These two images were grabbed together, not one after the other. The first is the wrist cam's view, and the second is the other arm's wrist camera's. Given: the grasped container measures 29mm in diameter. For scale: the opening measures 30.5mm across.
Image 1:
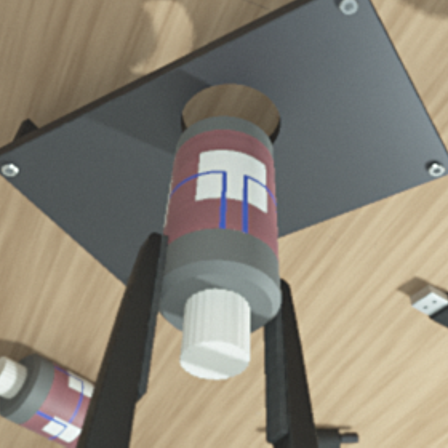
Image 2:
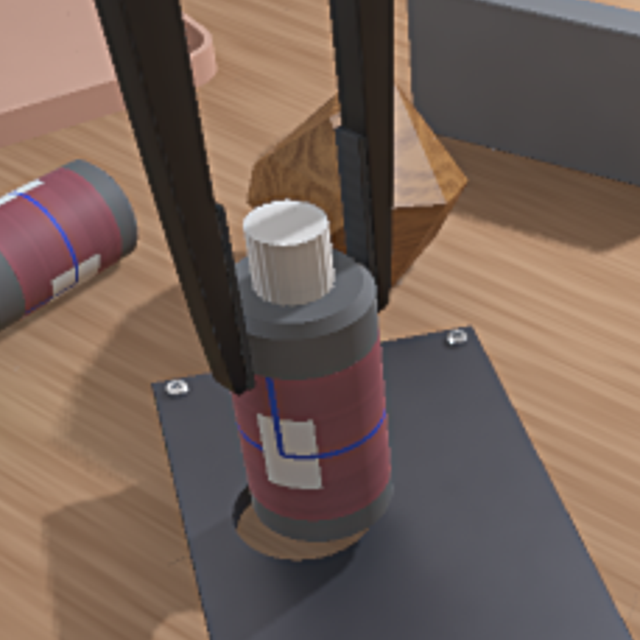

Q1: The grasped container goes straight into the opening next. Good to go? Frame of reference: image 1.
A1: No. Move the grasped container 1.5 mm right and 5.4 mm towards the camera. Then push it straight in.
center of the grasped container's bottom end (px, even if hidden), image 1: (224, 149)
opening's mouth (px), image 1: (230, 124)
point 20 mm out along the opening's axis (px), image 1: (229, 171)
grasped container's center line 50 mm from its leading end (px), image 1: (217, 296)
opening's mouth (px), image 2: (304, 509)
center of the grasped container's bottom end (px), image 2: (323, 500)
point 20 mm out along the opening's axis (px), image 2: (293, 437)
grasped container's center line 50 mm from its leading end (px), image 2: (295, 297)
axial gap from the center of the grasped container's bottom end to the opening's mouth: 5.2 mm
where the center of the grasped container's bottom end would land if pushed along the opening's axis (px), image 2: (326, 518)
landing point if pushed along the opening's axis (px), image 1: (225, 137)
